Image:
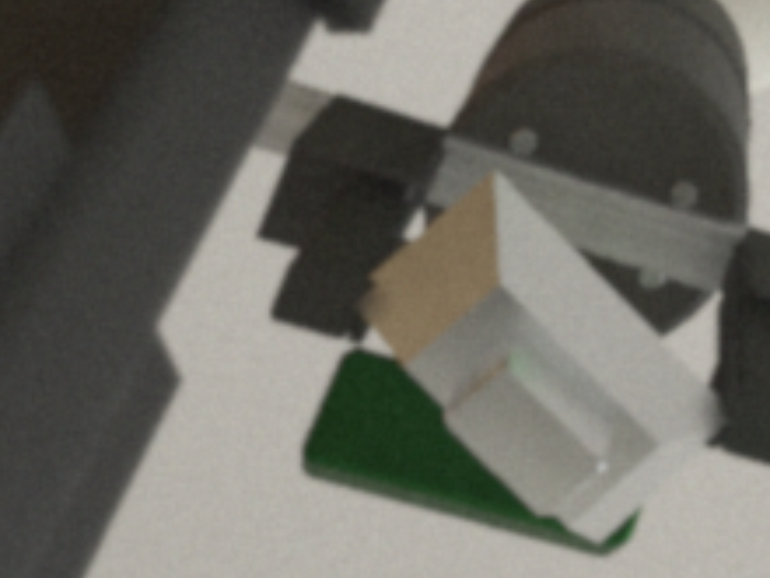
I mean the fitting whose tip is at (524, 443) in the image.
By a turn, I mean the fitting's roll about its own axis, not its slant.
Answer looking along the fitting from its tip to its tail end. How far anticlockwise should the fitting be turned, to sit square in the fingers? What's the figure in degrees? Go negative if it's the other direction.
28
